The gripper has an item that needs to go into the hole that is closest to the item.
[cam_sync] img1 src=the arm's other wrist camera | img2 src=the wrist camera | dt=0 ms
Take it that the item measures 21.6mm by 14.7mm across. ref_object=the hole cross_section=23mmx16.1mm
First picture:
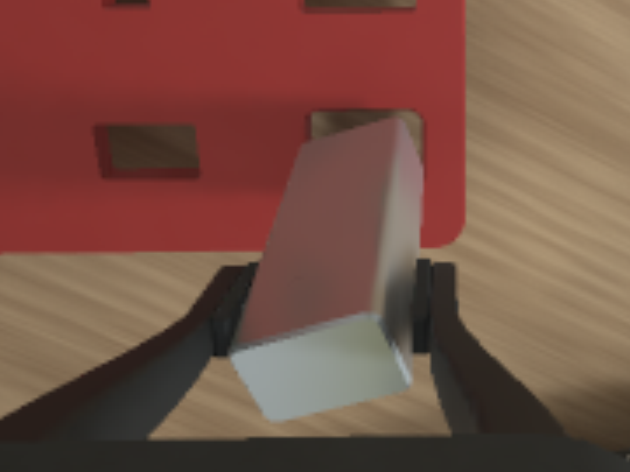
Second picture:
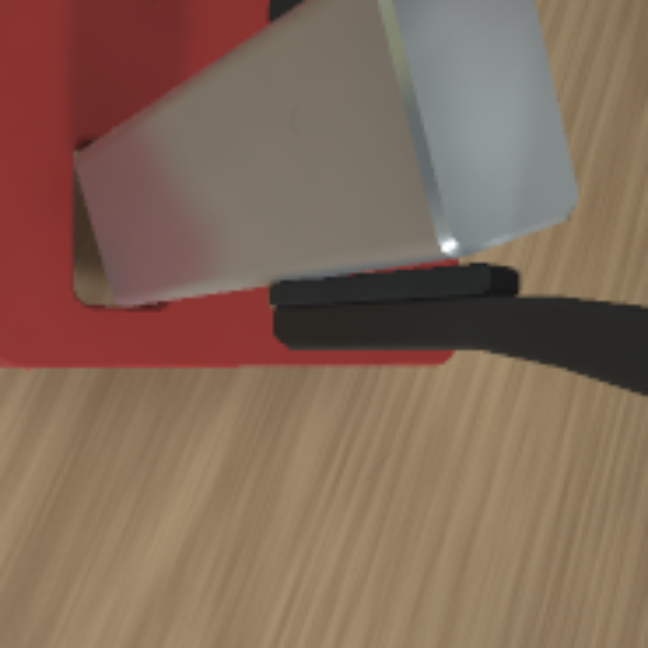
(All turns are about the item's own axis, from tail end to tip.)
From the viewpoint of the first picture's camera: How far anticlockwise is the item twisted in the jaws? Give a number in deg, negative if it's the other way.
+17
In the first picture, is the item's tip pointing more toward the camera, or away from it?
away
